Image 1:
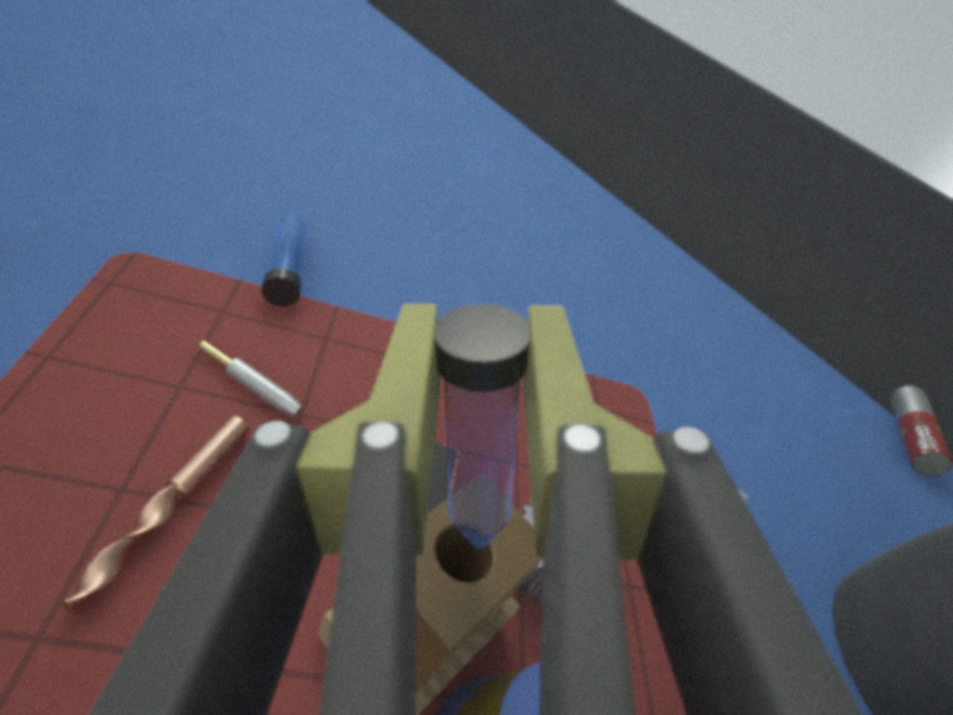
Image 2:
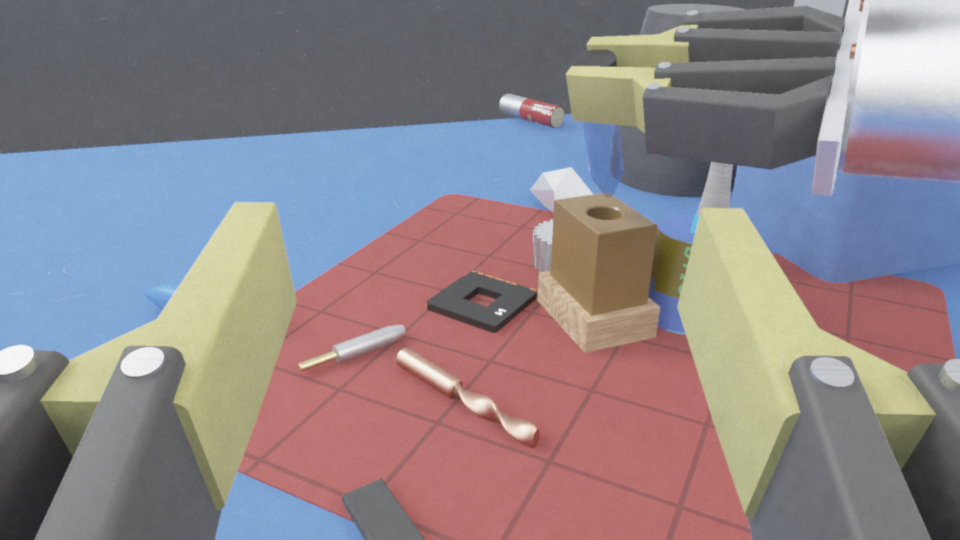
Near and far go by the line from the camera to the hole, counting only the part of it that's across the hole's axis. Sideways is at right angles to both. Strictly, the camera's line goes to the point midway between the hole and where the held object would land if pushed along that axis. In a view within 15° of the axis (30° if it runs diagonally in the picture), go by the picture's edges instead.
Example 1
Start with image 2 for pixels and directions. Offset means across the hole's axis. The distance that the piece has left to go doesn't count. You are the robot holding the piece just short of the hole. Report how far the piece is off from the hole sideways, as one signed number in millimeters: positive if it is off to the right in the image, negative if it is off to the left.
+1.4 mm
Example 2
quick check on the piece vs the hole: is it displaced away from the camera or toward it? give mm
away from the camera, 1.0 mm
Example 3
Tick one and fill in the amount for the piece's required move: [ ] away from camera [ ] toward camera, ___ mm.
Toward camera, 1.0 mm
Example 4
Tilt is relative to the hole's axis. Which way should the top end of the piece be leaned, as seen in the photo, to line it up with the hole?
Right
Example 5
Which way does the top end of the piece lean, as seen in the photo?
Left
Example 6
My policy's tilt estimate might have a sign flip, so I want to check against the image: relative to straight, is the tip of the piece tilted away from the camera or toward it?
The tip is tilted away from the camera.
